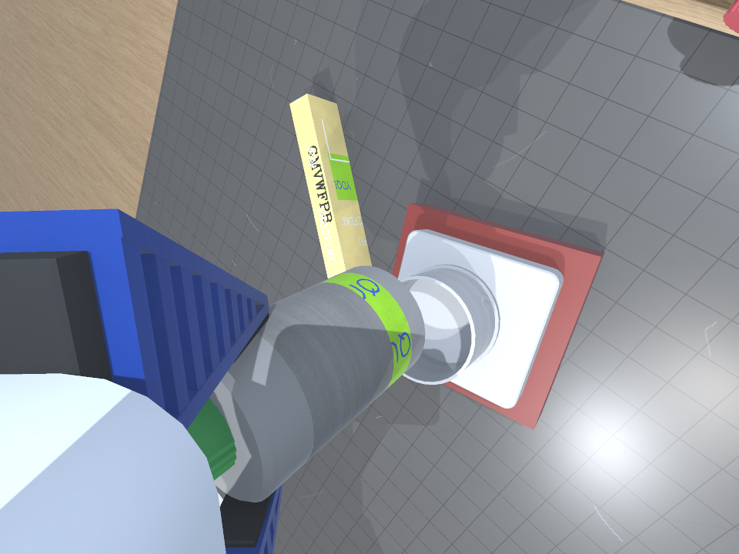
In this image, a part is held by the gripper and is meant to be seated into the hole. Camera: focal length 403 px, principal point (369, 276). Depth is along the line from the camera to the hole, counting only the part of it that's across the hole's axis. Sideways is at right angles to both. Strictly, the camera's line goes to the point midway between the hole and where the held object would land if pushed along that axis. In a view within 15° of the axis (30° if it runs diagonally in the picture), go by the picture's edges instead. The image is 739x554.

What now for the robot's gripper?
Tilt the part's tail end 6° toward the top of the picture and 7° nearer to the camera, pivoting on its leading end. Shift the part 14.4 mm toward the bottom of the picture and 9.1 mm further from the camera. Then slide it straight in.

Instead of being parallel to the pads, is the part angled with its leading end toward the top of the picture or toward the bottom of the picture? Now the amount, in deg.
Up, 5°

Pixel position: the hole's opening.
(420, 331)

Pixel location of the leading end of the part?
(377, 319)

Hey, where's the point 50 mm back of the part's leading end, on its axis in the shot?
(294, 372)

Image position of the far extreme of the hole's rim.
(382, 348)

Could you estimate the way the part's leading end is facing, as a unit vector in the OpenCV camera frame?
[0.59, -0.29, 0.75]

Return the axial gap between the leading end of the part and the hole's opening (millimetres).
43.9 mm

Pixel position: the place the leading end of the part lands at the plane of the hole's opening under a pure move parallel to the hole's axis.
(421, 300)

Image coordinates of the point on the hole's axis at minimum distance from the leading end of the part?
(376, 355)

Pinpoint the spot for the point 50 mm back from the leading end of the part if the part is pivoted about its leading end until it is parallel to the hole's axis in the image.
(297, 352)

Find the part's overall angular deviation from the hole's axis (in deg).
10°
